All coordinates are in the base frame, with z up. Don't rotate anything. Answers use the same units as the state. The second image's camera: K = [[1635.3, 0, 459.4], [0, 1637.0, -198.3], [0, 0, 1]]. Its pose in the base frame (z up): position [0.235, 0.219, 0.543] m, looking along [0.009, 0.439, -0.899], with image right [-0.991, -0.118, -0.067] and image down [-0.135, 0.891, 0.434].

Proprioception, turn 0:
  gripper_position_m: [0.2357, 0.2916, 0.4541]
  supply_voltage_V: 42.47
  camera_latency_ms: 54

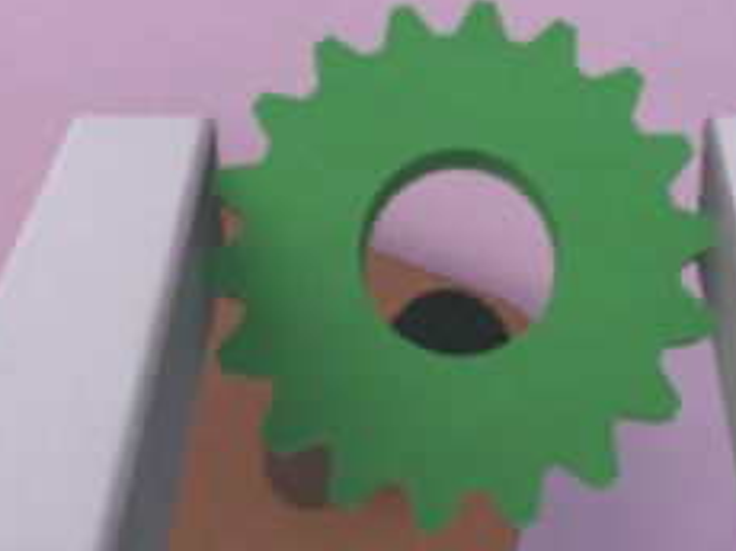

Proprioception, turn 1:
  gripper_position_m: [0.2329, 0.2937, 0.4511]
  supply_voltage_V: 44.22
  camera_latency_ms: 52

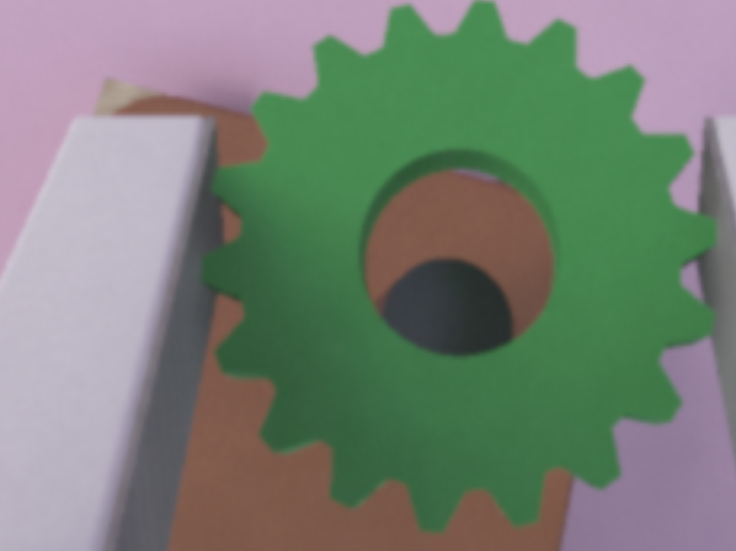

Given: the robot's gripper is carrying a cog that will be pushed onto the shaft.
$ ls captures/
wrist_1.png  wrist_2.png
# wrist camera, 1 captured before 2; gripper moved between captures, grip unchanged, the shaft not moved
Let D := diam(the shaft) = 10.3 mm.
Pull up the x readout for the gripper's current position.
0.2329 m

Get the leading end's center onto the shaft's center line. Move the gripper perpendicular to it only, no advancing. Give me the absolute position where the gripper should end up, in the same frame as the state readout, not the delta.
[0.2314, 0.2957, 0.4532]

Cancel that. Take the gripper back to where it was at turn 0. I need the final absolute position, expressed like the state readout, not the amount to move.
[0.2357, 0.2916, 0.4541]
